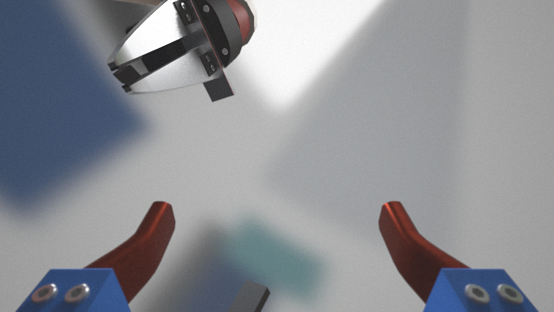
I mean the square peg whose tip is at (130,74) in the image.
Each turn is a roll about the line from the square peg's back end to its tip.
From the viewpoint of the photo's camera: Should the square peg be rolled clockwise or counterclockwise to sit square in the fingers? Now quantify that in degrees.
Clockwise, 13.5 deg
